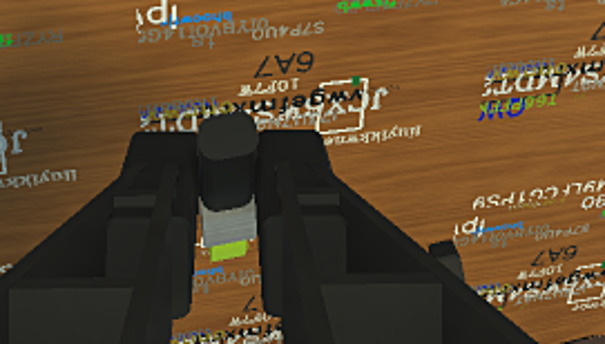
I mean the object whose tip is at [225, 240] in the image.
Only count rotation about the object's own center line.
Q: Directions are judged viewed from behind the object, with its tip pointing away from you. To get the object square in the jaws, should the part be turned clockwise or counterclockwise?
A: Clockwise
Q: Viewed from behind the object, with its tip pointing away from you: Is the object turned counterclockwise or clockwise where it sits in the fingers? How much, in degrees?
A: Counterclockwise, 10°
